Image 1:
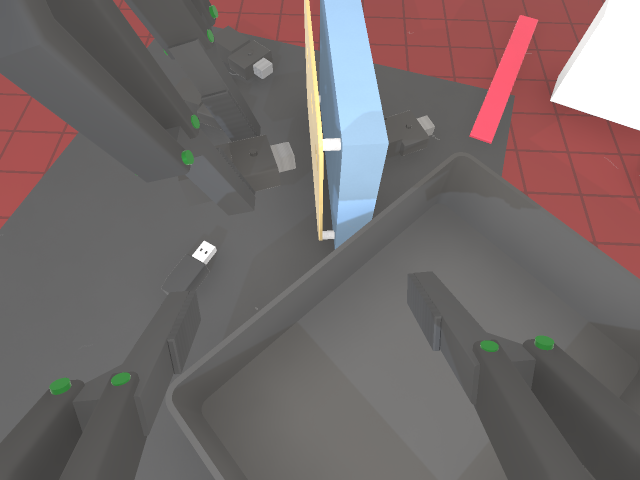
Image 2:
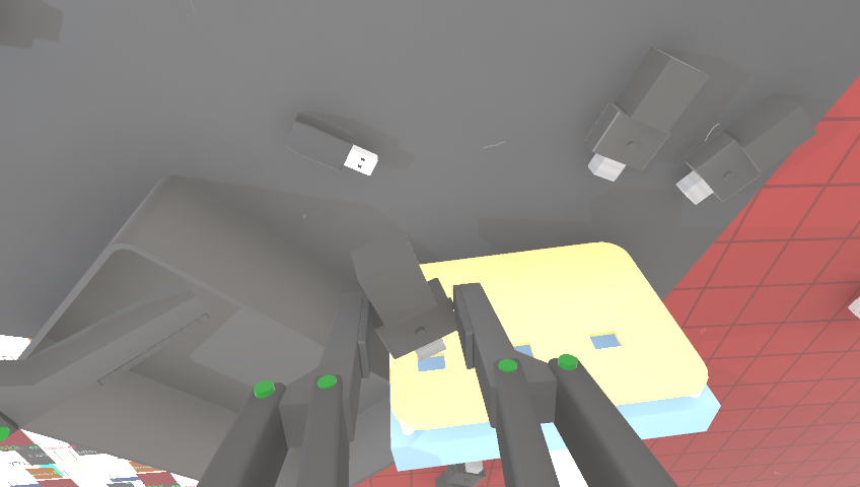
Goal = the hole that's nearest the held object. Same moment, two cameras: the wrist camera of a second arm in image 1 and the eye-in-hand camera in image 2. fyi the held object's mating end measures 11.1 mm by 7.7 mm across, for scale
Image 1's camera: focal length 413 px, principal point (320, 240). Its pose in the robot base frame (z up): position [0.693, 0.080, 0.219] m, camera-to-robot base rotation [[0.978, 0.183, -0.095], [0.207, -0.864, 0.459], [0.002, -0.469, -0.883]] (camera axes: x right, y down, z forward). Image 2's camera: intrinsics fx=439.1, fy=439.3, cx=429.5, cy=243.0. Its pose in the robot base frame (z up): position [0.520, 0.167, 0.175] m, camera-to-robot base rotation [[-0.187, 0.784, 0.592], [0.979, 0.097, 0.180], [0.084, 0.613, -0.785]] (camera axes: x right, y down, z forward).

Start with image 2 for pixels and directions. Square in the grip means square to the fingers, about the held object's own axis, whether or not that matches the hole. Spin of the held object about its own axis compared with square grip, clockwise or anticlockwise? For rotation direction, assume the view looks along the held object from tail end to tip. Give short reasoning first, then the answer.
Across its tip, its midline runs from (418, 354) to (443, 342)
Square in the fingers, that would run from (418, 351) to (443, 344)
So it's rolled about 12° anticlockwise
Answer: anticlockwise
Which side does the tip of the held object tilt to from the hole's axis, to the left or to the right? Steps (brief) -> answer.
Tip at (431, 348)
50 mm back along its center line: (383, 257)
If it were straight, that would be at (416, 249)
The difference has a component of 34.7 px to the left
At about 3.13 px/mm, that's 34.7 / 3.13 = 11.1 mm
Its tail end leans asin(11.1 / 50) = 13° that way, so its tip points to the right
Answer: right
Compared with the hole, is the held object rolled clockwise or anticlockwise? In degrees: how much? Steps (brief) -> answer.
Across its tip, its midline runs from (418, 354) to (443, 342)
Matched to the hole, that would run from (418, 351) to (443, 344)
So it's rolled about 12° anticlockwise
Answer: 12° anticlockwise
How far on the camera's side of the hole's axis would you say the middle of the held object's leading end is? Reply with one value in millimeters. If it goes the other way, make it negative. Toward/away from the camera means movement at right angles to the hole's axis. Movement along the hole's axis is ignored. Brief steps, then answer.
Image 2: tip at (431, 348), hole at (431, 362)
Image 1: tip at (292, 154), hole at (316, 157)
Let g be the gap along the axis, d the offset away from image 2's camera, and s the offset to the right in image 2
s ≈ 0.8 mm
In image 2 it looks 5.2 mm out along the axis: 0.6 g + 0.8 d = 5.2
In image 1 it looks 11.3 mm out along the axis: 1.0 g + 0.03 d + 0.03 s = 11.3
Solving: g = 11.3 mm, d = -2.0 mm
Answer: 2.0
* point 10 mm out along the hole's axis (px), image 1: (295, 158)
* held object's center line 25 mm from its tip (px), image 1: (240, 167)
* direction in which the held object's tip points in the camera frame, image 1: [0.96, -0.26, 0.14]
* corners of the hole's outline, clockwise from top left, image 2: (416, 356), (443, 352), (446, 368), (418, 372)
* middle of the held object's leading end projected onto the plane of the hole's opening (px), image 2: (433, 366)
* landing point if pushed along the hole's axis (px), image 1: (316, 153)
